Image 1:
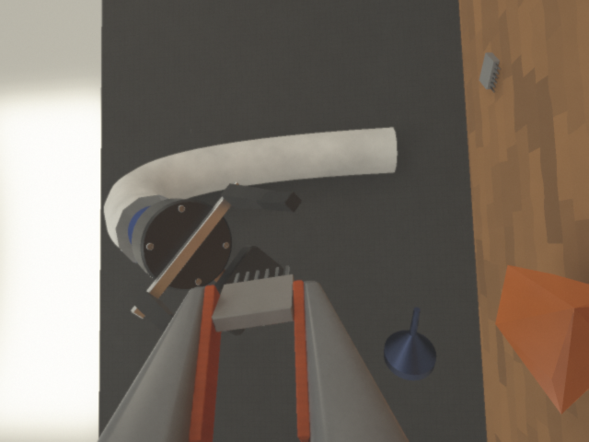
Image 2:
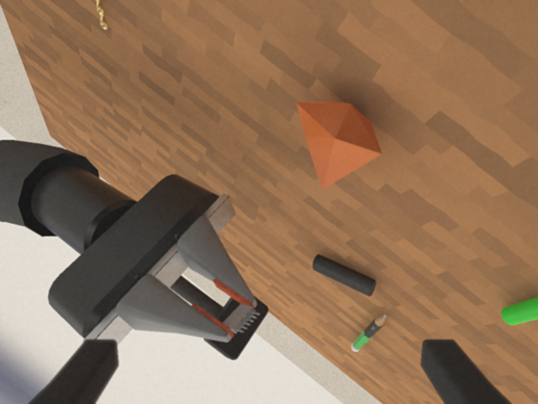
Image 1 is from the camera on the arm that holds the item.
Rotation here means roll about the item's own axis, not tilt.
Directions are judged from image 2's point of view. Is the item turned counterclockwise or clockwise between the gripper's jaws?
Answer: clockwise
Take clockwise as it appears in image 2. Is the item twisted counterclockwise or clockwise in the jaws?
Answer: clockwise
